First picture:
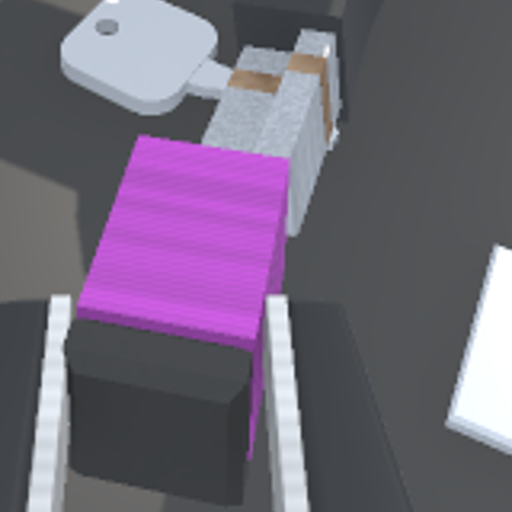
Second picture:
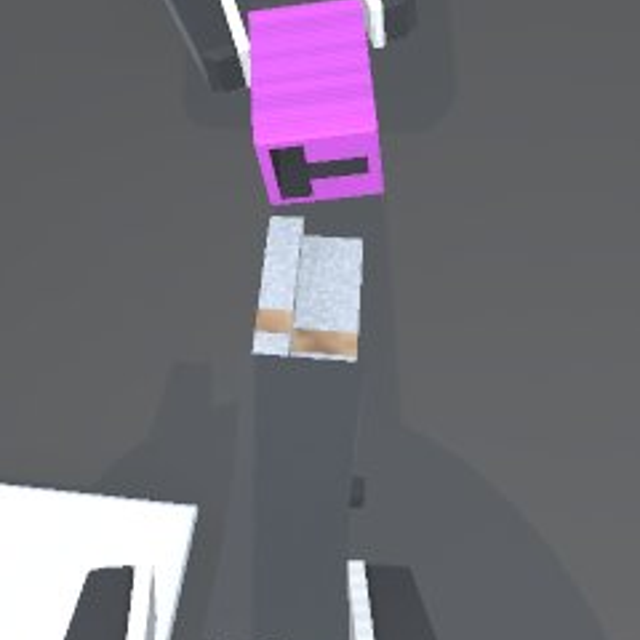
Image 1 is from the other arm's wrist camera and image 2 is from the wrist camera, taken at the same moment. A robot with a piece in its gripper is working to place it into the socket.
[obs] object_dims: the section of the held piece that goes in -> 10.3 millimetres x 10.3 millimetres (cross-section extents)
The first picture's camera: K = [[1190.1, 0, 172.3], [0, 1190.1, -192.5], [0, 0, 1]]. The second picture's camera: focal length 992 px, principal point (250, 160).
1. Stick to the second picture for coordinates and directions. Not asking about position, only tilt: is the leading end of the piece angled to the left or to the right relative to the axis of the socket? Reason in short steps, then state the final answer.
Leading end at (317, 243)
30 mm back along its center line: (293, 505)
If it were straight, that would be at (338, 515)
The difference has a component of 43.4 px to the left
At about 10.45 px/mm, that's 43.4 / 10.45 = 4.2 mm
Its back end leans asin(4.2 / 30) = 8° that way, so its leading end points to the right
So: right

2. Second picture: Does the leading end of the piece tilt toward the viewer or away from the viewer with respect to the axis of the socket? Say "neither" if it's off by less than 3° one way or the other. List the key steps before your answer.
If it were straight, the piece would be seen about 61° from end-on
It's seen about 56° from end-on
Its back end leans 61 - 56 = 5° toward the viewer, so its leading end points away from the viewer
So: away

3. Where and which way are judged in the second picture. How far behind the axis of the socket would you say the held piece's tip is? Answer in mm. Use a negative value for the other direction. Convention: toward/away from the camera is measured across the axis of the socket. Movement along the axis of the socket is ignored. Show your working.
The second picture: leading end at (317, 243), socket at (321, 170)
The first picture: leading end at (240, 191), socket at (213, 201)
Let g be the gap along the axis, d the offset away from the second picture's camera, and s the offset to the right in the second picture
s ≈ -1.2 mm
In the second picture it looks 8.3 mm out along the axis: 0.83 g + 0.55 d = 8.3
In the first picture it looks 1.6 mm out along the axis: 0.71 g - 0.68 d - 0.17 s = 1.6
Solving: g = 6.7 mm, d = 5.0 mm
So: +5.0

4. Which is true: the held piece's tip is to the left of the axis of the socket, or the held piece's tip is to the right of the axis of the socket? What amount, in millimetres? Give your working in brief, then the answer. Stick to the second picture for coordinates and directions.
Leading end at (317, 243), socket at (321, 170)
Gap along the axis ≈ 6.7 mm
Pushed straight in, it lands at (313, 194)
Its miss has a component of 10.0 px to the left
Scale that way ≈ 8.69 px/mm
Offset = 10.0 / 8.69 = 1.2 mm
So: 1.2 mm left
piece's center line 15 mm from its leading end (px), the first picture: (283, 84)
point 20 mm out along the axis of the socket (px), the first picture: (249, 63)
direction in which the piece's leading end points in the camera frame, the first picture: [-0.35, 0.50, -0.79]
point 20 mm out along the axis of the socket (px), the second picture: (335, 333)
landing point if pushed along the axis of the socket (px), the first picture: (228, 243)

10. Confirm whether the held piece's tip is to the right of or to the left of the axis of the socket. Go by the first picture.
right

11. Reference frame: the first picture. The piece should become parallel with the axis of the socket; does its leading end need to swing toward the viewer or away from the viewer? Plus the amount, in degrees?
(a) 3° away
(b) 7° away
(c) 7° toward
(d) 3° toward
c

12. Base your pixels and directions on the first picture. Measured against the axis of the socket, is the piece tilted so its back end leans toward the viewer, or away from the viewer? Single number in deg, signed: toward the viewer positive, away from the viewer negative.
+7
